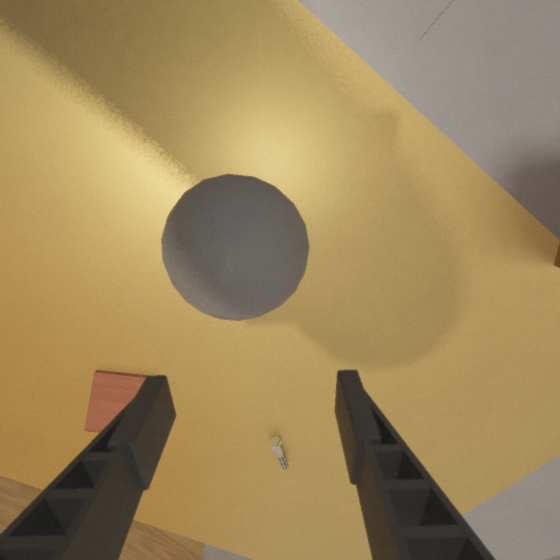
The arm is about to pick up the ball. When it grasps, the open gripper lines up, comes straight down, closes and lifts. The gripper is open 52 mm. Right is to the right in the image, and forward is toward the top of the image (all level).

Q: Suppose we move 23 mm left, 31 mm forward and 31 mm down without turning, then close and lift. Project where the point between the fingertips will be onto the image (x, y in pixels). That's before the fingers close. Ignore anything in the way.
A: (195, 266)

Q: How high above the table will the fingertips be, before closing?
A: 68 mm

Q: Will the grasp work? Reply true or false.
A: false

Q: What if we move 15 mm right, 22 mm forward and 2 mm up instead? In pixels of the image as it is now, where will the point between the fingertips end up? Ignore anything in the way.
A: (305, 339)

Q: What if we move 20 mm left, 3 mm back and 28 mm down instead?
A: (210, 345)
